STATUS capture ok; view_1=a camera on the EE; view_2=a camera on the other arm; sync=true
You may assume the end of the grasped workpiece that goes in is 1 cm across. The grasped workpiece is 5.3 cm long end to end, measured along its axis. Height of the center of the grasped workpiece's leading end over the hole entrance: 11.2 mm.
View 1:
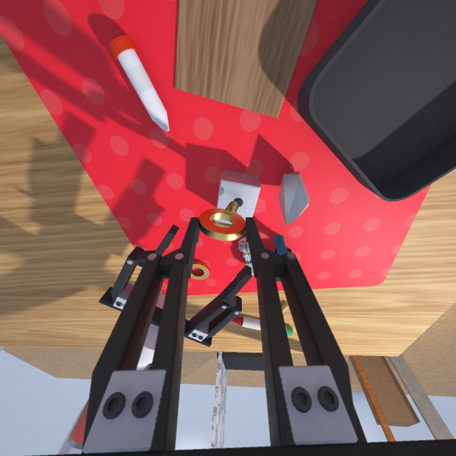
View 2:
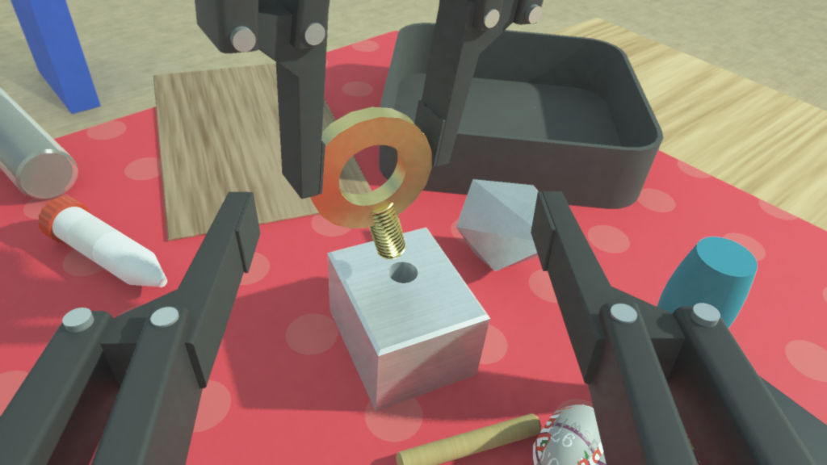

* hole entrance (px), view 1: (238, 202)
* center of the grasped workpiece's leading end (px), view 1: (233, 205)
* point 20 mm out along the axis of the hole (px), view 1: (237, 212)
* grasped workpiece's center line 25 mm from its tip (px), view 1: (225, 217)
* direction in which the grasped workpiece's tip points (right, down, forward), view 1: [0.29, -0.51, 0.81]
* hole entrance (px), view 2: (403, 272)
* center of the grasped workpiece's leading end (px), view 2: (391, 249)
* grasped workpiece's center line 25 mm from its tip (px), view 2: (376, 194)
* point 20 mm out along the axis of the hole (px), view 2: (406, 228)
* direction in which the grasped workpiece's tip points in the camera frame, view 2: [0.16, 0.68, 0.72]
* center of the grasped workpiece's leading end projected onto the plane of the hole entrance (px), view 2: (390, 272)
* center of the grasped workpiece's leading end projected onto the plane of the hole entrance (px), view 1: (234, 200)
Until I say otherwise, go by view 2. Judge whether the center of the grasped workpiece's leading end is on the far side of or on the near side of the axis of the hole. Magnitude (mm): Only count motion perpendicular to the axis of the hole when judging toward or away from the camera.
0.6 mm to the near side
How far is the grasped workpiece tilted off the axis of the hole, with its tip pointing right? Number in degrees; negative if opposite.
13
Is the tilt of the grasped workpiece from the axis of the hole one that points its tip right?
yes
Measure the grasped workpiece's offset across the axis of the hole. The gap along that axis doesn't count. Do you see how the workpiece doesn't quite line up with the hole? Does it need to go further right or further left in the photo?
It needs to go further right.
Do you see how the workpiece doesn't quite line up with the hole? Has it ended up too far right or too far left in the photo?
It's ended up too far left.
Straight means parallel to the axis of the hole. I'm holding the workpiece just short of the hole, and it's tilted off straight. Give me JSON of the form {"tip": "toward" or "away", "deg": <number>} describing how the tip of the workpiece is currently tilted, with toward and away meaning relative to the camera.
{"tip": "away", "deg": 5}
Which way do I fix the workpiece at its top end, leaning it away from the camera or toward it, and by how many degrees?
Away from the camera, 5°
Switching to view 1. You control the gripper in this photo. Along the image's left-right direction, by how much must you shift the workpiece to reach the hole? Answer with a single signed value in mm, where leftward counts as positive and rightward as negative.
-4.0 mm
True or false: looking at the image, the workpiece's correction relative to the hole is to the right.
True
